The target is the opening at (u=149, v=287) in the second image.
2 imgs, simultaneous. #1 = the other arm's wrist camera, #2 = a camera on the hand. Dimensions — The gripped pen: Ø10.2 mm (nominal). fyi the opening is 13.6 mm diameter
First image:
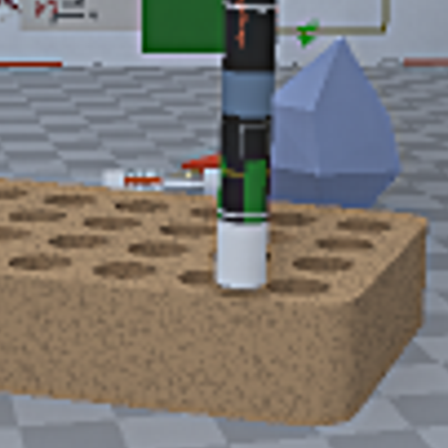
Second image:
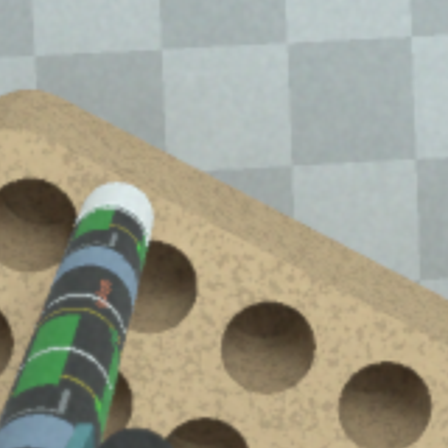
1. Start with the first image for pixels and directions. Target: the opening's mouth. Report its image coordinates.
[210, 278]
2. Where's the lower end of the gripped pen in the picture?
[240, 285]
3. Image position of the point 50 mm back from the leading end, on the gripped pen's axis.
[249, 39]
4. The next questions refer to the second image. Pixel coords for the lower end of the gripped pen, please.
[117, 216]
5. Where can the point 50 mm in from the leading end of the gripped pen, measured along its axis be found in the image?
[84, 321]
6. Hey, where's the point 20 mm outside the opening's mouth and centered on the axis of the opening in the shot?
[144, 334]
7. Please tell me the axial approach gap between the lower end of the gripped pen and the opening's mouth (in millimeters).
1 mm
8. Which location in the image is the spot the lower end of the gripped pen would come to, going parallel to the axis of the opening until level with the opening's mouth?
[117, 214]
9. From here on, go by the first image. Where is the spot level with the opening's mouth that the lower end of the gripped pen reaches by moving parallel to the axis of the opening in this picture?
[240, 291]
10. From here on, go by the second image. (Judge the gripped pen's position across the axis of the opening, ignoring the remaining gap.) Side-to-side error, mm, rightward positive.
-6 mm
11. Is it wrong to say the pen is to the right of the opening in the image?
Yes
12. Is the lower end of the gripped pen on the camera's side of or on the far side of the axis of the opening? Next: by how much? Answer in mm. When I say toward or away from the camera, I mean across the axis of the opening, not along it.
Camera's side, 10 mm
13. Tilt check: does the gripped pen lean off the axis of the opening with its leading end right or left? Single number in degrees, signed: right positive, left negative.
1.8
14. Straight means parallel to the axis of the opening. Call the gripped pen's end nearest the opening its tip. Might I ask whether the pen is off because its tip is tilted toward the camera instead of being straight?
No
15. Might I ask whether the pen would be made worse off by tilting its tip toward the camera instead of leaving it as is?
No
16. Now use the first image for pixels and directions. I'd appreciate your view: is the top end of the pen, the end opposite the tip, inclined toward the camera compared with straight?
Yes
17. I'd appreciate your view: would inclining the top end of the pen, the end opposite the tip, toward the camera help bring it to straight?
No
